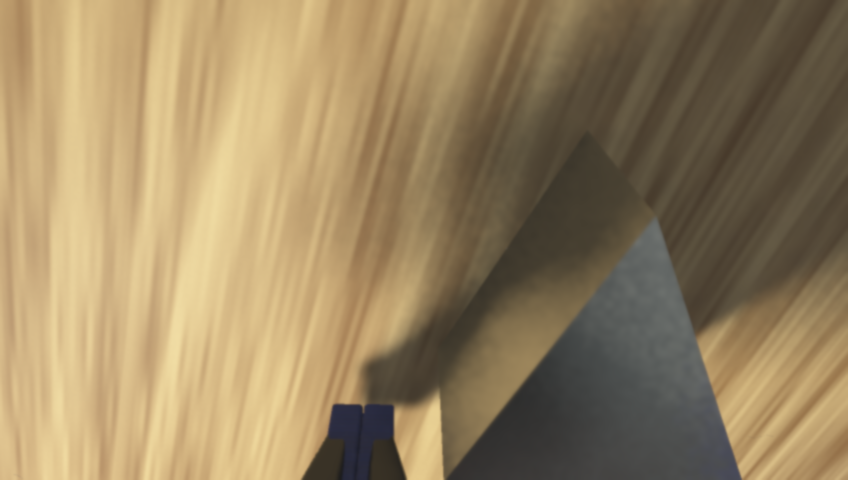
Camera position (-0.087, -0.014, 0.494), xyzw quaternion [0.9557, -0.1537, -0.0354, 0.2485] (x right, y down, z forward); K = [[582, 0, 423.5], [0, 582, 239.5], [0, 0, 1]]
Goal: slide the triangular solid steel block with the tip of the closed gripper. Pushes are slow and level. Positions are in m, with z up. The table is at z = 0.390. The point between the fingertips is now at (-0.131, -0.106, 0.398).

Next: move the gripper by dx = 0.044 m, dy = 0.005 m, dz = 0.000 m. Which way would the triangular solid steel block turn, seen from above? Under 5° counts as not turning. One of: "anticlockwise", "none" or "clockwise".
none
